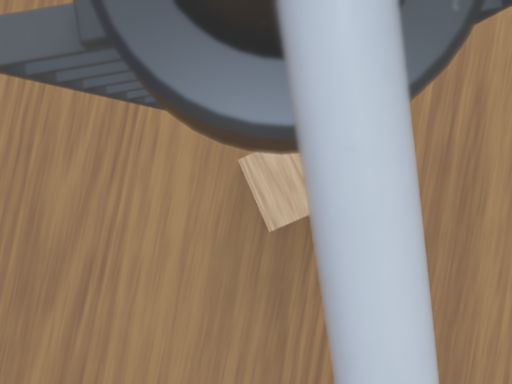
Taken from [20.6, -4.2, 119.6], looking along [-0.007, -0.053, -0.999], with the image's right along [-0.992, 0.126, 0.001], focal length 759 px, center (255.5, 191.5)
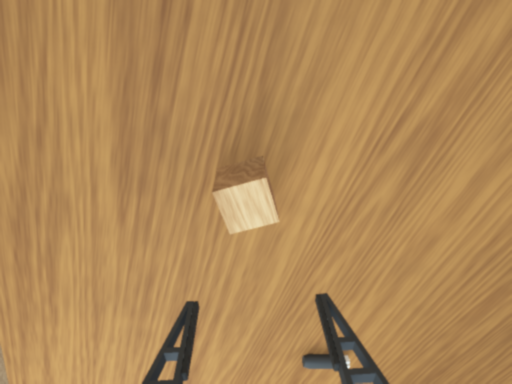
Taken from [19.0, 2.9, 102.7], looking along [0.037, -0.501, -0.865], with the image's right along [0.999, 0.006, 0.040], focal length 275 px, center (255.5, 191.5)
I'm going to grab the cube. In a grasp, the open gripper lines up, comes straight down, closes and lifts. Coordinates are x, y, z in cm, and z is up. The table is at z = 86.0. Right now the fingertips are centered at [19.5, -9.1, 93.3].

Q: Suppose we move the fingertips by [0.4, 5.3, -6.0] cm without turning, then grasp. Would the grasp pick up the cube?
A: No.

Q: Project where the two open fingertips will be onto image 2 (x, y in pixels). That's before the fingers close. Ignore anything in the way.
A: [210, 162] and [309, 157]

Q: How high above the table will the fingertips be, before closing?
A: 1.3 cm

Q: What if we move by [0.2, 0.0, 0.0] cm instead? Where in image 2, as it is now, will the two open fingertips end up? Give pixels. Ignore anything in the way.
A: [203, 303] and [319, 297]

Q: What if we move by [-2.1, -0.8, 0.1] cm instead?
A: [160, 316] and [275, 309]

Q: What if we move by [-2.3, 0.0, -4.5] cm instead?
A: [173, 246] and [265, 241]

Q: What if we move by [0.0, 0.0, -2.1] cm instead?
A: [204, 273] and [307, 267]

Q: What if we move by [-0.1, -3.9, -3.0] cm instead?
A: [209, 304] and [298, 299]

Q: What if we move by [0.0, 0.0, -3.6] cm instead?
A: [207, 254] and [302, 249]
